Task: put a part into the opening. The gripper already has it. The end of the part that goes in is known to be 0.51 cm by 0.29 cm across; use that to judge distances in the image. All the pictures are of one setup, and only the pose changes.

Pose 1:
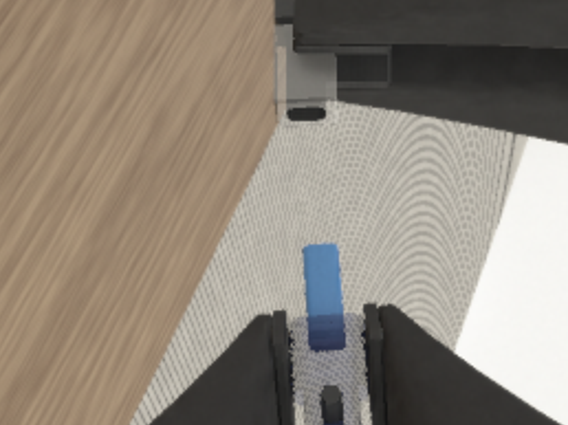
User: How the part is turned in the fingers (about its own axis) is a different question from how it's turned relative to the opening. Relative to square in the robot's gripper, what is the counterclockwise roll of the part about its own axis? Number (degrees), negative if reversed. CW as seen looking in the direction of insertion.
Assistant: 0.0
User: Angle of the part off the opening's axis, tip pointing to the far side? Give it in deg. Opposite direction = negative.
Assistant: +3.1
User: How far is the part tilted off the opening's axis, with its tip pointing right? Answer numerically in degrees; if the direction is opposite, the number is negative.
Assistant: -2.7
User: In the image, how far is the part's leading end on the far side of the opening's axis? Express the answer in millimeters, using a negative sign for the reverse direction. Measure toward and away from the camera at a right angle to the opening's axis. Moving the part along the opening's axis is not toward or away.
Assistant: +3.0
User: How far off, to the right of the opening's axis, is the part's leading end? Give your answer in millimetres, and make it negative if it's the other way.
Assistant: +1.7
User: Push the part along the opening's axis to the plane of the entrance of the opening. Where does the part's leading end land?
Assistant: (318, 125)
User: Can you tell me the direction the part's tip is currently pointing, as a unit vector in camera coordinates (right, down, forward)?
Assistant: [-0.03, -0.91, 0.42]

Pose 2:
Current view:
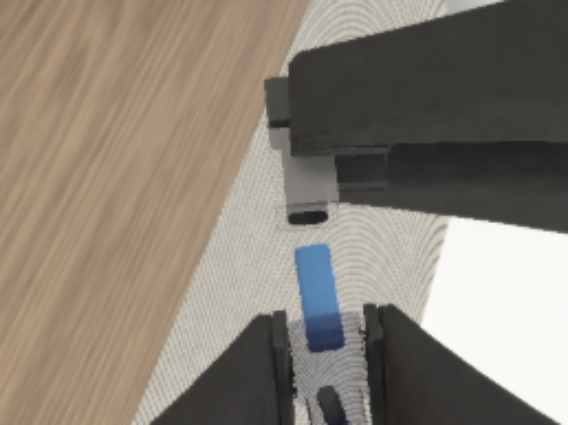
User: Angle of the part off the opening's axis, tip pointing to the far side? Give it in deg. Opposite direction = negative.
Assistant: +0.1
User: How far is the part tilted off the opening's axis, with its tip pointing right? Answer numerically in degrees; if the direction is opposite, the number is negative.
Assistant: -2.6
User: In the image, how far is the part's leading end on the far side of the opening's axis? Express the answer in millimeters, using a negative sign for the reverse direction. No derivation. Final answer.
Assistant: +2.0
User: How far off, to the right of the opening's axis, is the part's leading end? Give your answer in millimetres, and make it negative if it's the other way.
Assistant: +0.1
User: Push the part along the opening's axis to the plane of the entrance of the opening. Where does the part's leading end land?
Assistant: (309, 225)
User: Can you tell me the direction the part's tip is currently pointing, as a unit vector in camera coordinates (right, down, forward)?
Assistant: [-0.10, -0.90, 0.43]

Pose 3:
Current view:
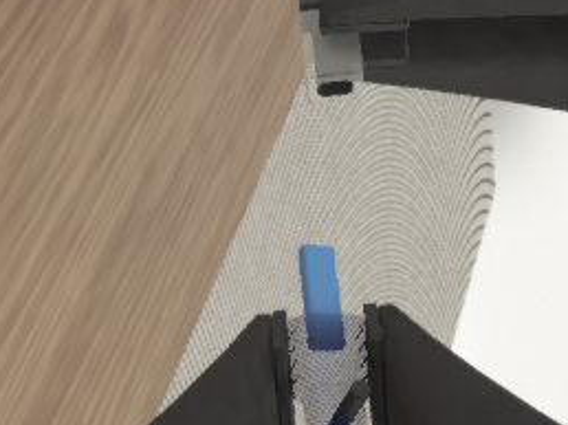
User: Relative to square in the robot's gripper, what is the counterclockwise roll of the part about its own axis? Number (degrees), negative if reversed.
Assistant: -16.4
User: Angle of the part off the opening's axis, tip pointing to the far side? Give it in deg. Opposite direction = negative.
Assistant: +1.0
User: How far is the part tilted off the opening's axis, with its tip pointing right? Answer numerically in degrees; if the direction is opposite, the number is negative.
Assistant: -1.6
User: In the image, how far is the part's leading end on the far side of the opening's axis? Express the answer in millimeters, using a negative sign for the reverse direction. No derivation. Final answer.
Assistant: -6.8
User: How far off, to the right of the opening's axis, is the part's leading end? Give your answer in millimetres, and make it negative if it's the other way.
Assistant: -5.1
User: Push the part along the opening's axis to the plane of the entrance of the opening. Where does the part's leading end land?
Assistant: (300, 65)
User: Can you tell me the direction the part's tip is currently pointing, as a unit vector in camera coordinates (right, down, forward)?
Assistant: [-0.07, -0.89, 0.45]

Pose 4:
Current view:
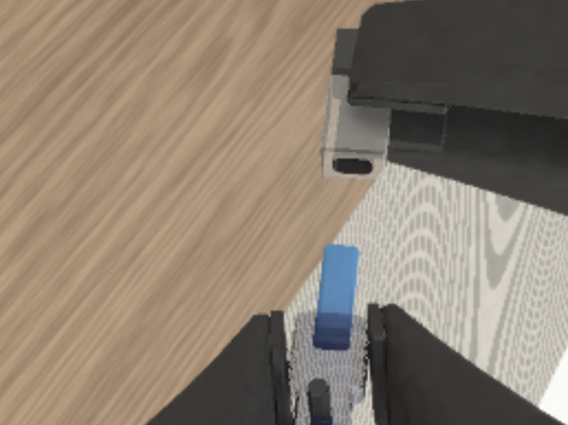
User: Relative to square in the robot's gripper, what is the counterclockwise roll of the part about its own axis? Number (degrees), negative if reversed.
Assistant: -0.2
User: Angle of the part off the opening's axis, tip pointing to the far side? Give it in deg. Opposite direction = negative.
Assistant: -0.3
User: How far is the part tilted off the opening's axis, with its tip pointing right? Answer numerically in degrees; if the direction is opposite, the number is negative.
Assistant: -0.3
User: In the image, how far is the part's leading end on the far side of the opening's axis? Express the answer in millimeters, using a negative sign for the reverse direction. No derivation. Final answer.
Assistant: +6.0
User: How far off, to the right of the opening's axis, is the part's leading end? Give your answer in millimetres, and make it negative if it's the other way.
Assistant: -0.1
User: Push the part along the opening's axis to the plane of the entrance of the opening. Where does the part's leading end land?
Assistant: (349, 190)
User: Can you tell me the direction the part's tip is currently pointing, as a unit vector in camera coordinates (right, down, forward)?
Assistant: [0.14, -0.89, 0.44]

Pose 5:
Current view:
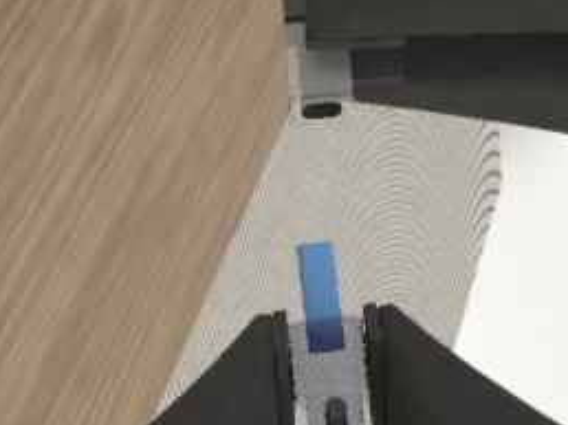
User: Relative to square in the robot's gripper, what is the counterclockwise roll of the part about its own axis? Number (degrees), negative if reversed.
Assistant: -0.1
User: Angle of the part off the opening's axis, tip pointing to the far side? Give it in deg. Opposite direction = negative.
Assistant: -4.9
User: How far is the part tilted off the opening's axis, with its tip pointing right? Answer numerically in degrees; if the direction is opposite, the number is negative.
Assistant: -2.5
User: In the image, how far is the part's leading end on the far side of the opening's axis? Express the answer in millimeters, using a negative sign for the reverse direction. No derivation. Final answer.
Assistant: +5.0
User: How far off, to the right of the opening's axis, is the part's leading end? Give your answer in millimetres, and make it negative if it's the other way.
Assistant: -2.5
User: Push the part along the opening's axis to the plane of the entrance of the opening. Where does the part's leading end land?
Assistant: (306, 132)
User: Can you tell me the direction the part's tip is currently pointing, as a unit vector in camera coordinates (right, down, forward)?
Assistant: [-0.09, -0.93, 0.35]

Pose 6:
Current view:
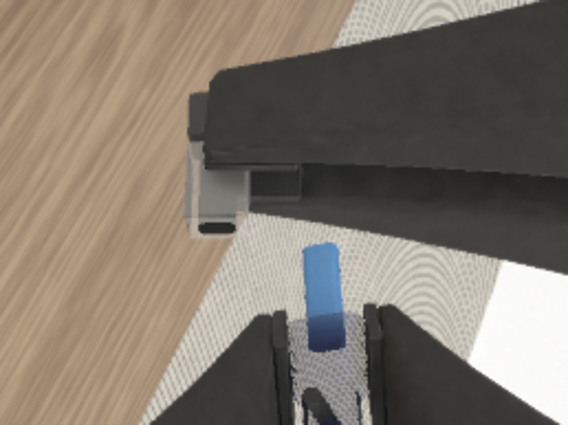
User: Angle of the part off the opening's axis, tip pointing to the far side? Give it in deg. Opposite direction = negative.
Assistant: +1.0
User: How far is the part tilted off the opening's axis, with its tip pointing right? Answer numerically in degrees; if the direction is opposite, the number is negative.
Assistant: -2.9
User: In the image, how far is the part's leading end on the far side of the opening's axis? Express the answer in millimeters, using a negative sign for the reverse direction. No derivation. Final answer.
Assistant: -7.7
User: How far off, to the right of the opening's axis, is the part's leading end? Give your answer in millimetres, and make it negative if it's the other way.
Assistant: +15.3
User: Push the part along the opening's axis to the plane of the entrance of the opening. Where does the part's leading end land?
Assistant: (319, 202)
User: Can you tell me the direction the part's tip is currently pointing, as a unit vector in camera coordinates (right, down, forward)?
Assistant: [-0.03, -0.91, 0.42]

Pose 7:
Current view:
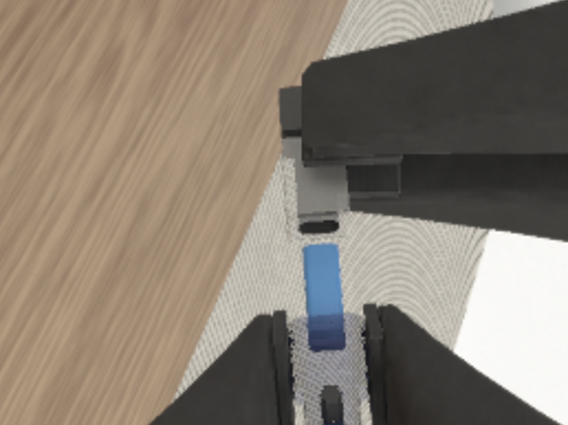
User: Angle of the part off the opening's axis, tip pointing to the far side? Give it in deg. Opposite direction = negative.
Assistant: 0.0
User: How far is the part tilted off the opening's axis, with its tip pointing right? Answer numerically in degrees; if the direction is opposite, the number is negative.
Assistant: 0.0
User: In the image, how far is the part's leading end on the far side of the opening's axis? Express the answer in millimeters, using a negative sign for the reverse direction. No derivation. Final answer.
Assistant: 0.0
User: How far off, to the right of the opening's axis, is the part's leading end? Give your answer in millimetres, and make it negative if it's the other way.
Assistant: 0.0
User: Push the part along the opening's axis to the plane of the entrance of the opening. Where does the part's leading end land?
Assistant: (318, 227)
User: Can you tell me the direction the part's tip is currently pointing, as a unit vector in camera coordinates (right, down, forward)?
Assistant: [-0.03, -0.91, 0.42]

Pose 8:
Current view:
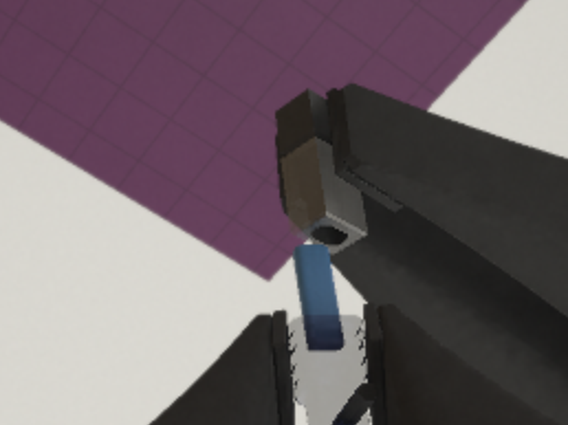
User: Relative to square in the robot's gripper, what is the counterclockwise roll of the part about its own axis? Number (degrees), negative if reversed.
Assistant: -18.7
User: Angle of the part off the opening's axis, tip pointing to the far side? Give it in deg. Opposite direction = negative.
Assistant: -2.8
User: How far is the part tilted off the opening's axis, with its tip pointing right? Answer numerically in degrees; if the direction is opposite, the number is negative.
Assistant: -1.4
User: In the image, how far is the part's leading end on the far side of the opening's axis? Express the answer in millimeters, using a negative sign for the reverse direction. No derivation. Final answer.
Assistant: +0.3
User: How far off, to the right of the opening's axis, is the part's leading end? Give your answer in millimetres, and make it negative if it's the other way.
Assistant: -3.0
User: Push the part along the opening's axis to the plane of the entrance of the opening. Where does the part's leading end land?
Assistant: (308, 240)
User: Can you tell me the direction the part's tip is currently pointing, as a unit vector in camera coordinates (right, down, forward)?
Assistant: [-0.11, -0.90, 0.42]
